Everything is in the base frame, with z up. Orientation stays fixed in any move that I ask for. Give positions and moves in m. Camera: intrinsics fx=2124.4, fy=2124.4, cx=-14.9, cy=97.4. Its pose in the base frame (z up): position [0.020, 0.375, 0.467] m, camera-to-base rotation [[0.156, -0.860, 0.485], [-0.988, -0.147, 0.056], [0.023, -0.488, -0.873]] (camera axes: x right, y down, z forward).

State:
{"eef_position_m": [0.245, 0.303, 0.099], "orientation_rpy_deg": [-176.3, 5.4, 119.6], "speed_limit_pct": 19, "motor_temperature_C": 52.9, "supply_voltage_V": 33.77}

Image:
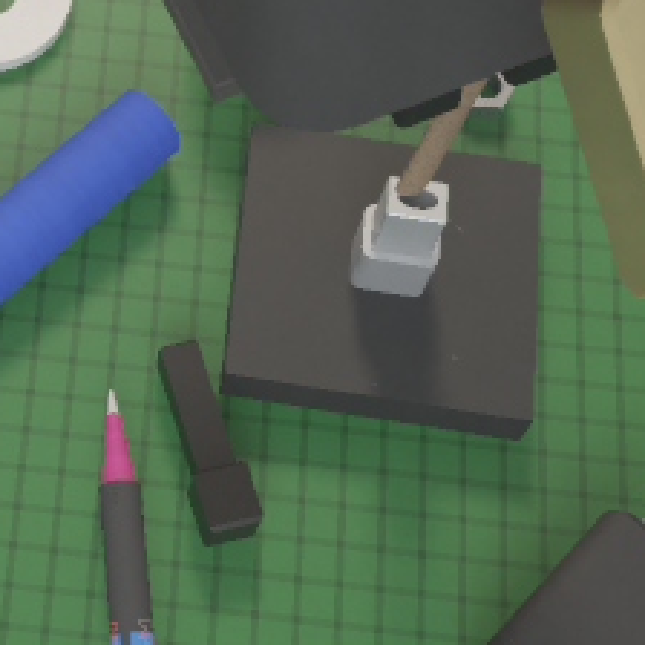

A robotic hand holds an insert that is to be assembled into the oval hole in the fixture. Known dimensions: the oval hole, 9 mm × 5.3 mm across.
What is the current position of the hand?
[0.245, 0.303, 0.099]
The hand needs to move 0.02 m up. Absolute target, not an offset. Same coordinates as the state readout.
[0.245, 0.303, 0.119]
